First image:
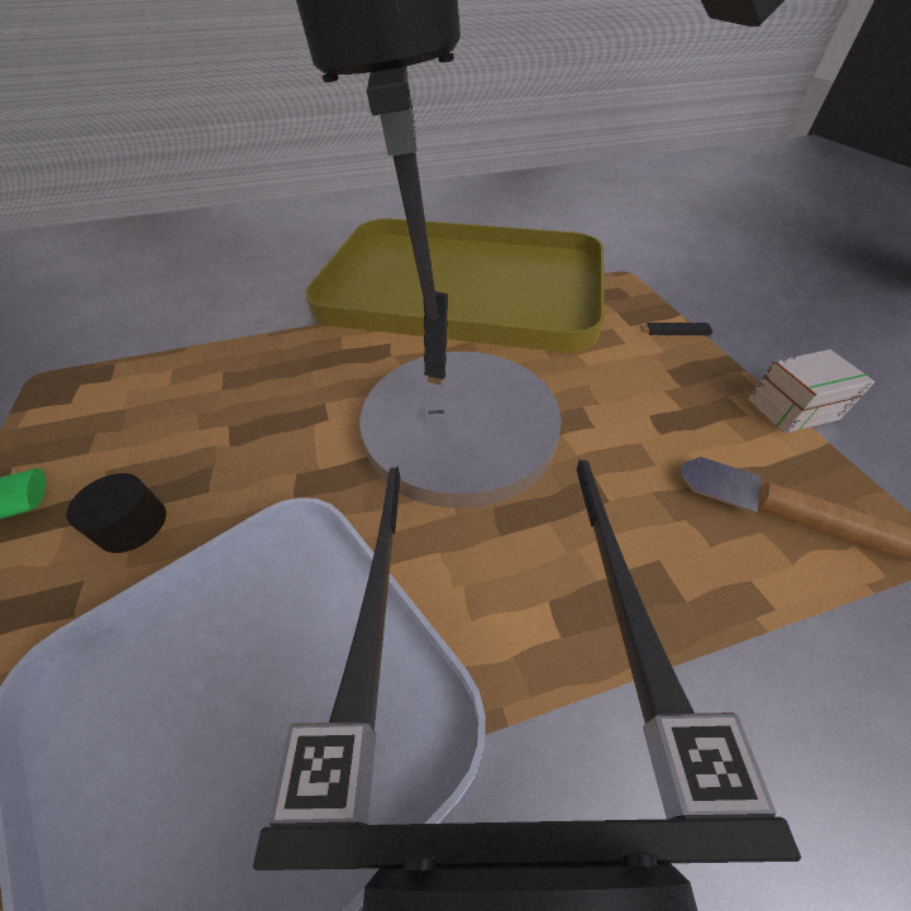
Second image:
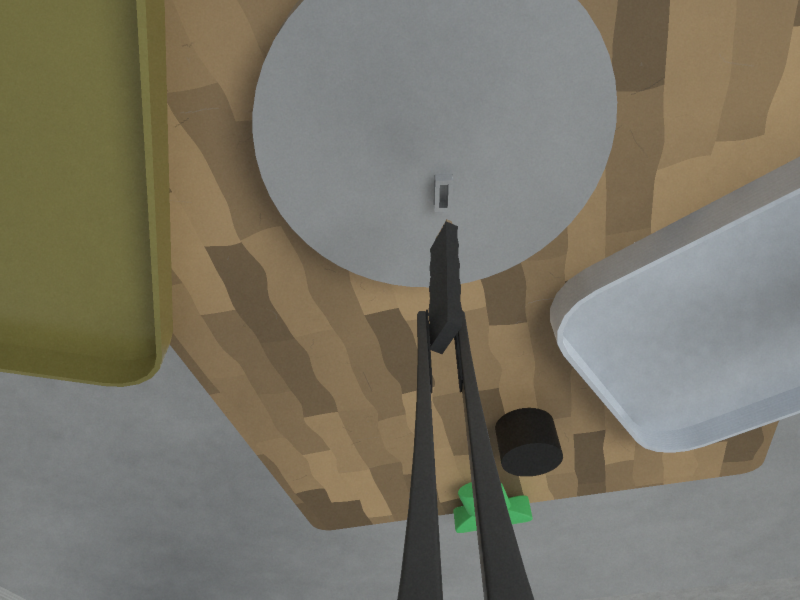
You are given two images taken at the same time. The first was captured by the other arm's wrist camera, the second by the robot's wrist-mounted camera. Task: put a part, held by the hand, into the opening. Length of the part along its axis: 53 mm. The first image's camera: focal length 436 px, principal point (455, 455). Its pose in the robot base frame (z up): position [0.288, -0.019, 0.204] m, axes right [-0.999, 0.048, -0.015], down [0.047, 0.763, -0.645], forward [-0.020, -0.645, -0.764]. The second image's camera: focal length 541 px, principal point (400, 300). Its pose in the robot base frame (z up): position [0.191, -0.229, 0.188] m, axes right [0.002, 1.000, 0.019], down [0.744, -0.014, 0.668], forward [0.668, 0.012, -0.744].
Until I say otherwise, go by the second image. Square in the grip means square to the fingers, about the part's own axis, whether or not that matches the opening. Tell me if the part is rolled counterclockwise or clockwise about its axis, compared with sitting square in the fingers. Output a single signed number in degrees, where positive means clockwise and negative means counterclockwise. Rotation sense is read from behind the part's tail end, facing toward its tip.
26

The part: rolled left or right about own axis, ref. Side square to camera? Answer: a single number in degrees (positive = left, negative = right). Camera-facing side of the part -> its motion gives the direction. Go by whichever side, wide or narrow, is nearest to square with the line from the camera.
-27

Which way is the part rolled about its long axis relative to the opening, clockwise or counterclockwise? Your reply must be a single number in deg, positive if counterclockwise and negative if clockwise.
-25

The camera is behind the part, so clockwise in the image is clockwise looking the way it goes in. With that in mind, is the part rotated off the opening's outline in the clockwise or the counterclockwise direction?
It's rotated off in the clockwise direction.

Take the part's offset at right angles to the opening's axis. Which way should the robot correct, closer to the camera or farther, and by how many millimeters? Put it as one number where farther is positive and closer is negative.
+0.8 mm

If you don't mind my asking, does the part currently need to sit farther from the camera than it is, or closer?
farther

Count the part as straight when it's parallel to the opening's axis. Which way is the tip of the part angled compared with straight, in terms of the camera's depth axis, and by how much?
Away from the camera, 4°

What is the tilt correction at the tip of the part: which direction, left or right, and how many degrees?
Left, 4°

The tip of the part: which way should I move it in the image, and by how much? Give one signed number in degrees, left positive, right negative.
4°
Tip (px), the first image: (434, 382)
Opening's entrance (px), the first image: (435, 412)
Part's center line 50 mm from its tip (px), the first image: (435, 299)
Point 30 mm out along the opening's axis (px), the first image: (433, 373)
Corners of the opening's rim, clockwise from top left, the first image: (427, 410), (443, 409), (443, 413), (427, 414)
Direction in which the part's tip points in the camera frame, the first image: [-0.04, 0.70, 0.71]
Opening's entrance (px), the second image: (443, 196)
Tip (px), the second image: (443, 229)
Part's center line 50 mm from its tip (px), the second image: (444, 330)
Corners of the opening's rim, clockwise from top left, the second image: (439, 184), (448, 184), (447, 208), (439, 208)
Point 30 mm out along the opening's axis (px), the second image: (451, 246)
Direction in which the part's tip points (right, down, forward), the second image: [0.06, -0.62, 0.78]
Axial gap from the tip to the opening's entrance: 21.6 mm
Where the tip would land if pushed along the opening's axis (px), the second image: (438, 195)
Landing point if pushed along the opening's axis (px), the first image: (436, 409)
